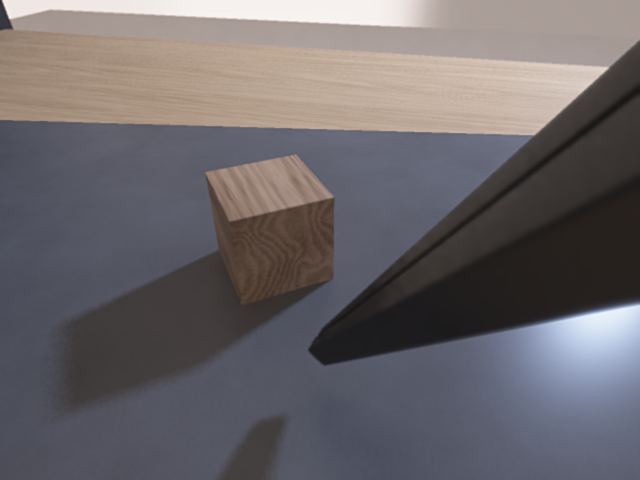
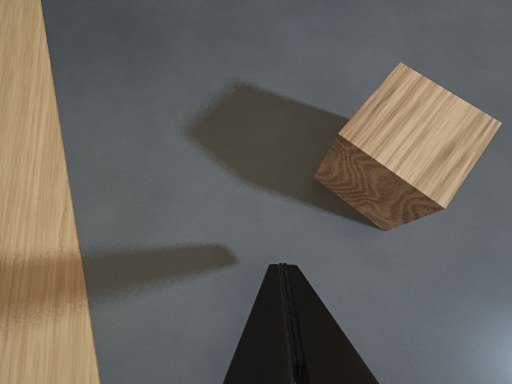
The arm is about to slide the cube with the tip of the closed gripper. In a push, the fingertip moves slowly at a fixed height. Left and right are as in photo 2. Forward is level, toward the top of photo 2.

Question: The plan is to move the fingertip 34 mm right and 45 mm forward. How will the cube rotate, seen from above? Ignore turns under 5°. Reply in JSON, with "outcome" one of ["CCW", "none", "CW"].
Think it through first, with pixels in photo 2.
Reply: The push goes from (282, 270) to (356, 161).
In photo 2, it goes mostly up.
The center of mass is at (392, 154). Projected to the push's height, it's at (386, 159).
The push's line passes left of the center of mass.
Pushing up, left of the center of mass, turns it clockwise.
Answer: {"outcome": "CW"}

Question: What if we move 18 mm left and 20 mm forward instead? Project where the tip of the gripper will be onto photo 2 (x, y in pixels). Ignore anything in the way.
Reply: (236, 220)

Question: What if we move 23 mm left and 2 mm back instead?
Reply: (221, 275)

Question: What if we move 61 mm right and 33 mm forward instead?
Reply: (426, 189)

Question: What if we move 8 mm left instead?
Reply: (261, 270)

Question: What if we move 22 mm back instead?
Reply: (284, 334)

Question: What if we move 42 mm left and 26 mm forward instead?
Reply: (178, 206)

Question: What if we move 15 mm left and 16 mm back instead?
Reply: (243, 317)
